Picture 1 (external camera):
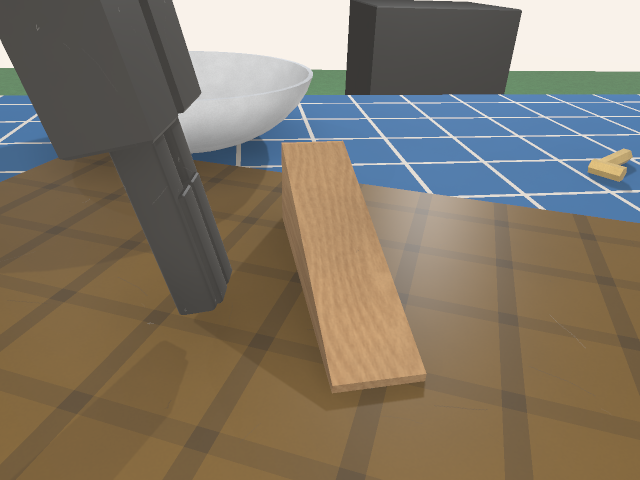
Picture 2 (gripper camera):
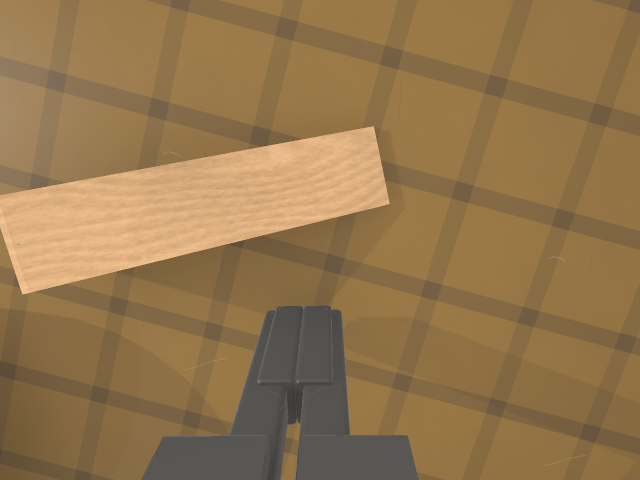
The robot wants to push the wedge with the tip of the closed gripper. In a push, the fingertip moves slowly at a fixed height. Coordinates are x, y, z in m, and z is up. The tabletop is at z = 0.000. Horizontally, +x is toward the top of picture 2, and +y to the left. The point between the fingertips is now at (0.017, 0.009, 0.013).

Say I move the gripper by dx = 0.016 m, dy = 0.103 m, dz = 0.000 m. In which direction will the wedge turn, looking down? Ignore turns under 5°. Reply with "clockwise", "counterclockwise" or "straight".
straight

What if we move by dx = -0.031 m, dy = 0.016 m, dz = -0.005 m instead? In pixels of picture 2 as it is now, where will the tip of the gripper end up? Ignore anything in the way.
(264, 395)

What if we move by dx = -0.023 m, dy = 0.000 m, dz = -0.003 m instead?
(305, 378)

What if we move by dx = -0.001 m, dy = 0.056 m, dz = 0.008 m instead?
(140, 331)
